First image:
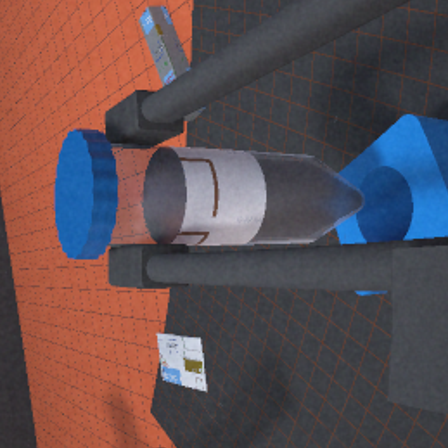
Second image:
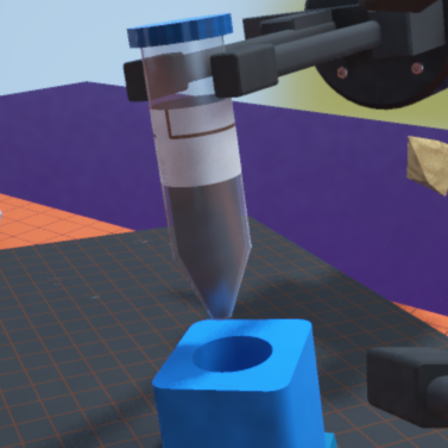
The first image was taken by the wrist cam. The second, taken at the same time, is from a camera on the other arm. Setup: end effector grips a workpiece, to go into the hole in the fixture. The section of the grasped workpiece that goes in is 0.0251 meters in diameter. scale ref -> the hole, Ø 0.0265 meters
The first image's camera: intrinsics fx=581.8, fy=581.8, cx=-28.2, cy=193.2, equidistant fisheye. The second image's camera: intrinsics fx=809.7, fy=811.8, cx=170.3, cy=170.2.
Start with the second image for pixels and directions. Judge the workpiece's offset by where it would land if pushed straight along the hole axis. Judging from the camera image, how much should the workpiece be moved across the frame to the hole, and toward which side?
1.7 mm toward the right
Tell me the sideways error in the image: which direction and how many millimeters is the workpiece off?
Left, 1.7 mm
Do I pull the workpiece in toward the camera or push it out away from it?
Pull it in toward the camera, 1.5 mm.
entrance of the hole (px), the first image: (383, 207)
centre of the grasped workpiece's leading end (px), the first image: (358, 200)
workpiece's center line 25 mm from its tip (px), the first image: (299, 198)
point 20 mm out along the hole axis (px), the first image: (341, 207)
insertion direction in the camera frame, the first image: [0.99, 0.02, 0.13]
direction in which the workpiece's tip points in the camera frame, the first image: [0.99, 0.02, 0.13]
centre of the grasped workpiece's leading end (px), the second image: (221, 317)
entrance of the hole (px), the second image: (232, 353)
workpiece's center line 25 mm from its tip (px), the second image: (210, 243)
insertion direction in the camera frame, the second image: [0.15, 0.97, 0.21]
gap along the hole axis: 0.0122 m
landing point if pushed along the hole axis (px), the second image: (226, 352)
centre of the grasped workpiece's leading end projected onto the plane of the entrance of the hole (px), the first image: (382, 200)
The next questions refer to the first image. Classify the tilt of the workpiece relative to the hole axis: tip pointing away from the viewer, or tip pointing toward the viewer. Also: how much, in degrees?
0°
